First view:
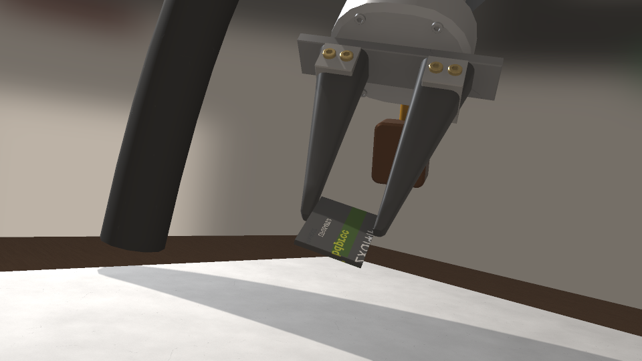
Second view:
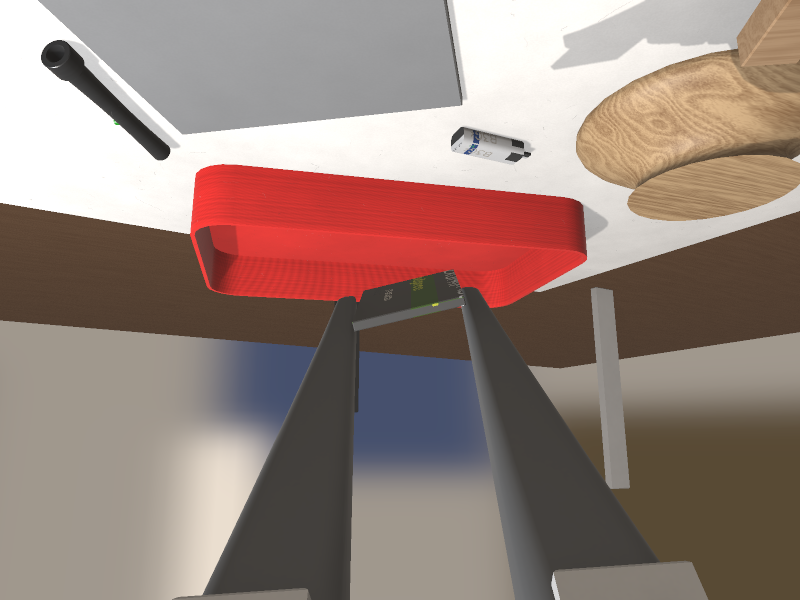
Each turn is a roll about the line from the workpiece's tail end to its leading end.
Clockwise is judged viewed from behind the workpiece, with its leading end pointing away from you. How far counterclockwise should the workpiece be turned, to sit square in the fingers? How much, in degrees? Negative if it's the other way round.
-9
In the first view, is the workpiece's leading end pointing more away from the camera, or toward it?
toward
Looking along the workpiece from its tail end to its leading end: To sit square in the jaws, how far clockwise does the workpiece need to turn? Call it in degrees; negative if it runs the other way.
+9
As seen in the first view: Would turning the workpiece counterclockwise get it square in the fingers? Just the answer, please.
yes
